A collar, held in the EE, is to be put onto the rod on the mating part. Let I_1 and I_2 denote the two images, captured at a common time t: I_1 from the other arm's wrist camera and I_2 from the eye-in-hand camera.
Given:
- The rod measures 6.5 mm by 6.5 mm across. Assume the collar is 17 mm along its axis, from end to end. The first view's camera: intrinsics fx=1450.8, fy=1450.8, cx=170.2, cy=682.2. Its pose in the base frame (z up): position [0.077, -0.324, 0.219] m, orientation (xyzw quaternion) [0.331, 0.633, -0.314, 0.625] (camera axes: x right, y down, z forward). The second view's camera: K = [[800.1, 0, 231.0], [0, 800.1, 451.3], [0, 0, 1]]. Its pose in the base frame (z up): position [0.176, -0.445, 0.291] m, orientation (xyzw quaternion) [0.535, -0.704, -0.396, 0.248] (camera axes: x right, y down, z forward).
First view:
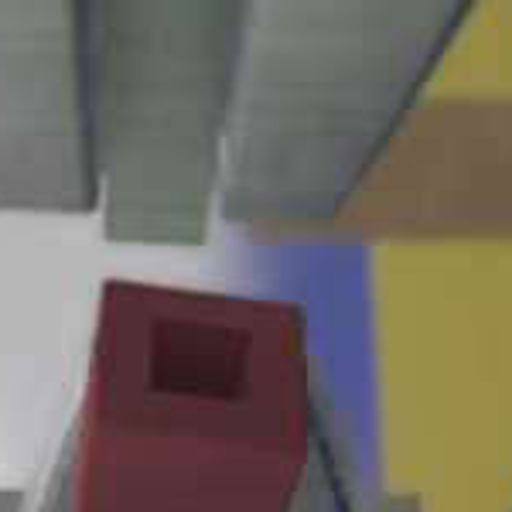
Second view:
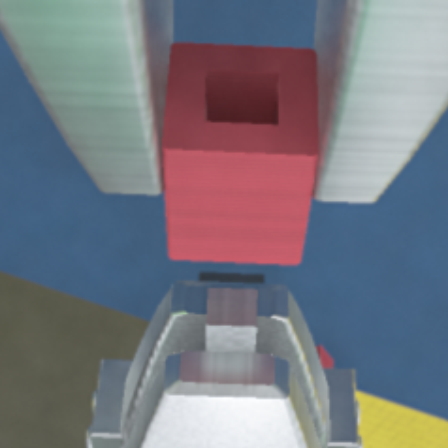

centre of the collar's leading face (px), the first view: (202, 359)
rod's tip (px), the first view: (156, 212)
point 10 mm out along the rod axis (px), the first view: (150, 332)
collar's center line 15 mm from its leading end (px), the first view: (169, 499)
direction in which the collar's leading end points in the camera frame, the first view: [0.16, -0.56, -0.82]
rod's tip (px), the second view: (232, 307)
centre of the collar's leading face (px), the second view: (236, 212)
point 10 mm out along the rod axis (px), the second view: (234, 249)
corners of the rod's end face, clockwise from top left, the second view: (208, 287), (257, 289), (256, 327), (205, 325)
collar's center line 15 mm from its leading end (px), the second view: (241, 109)
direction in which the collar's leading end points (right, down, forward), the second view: [-0.03, 0.43, 0.90]
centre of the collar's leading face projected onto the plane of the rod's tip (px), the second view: (233, 285)
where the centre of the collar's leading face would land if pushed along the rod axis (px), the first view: (215, 215)

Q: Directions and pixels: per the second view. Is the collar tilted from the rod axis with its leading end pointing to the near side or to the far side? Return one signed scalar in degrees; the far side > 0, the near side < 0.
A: 6.4

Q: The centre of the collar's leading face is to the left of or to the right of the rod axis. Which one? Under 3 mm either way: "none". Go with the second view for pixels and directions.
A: none

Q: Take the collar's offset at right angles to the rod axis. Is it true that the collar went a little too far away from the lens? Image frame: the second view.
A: Yes

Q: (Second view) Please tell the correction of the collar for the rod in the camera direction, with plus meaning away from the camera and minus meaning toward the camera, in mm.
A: -3.8 mm
